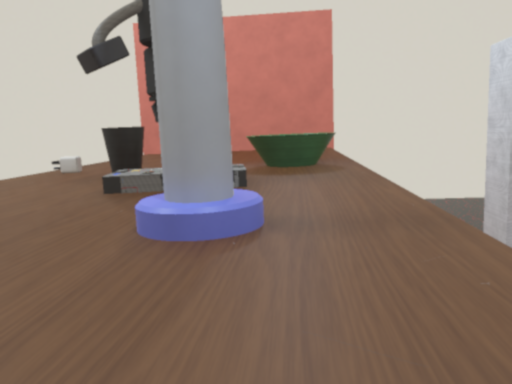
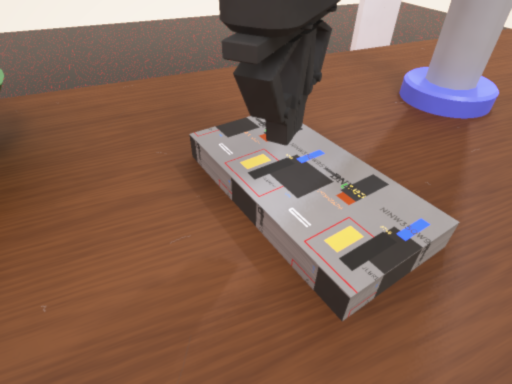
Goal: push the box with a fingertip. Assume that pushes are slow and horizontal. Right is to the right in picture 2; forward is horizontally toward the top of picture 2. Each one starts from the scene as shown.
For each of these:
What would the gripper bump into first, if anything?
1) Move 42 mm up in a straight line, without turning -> Nothing
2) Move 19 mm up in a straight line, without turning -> Nothing
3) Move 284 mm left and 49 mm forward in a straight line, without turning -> Nothing
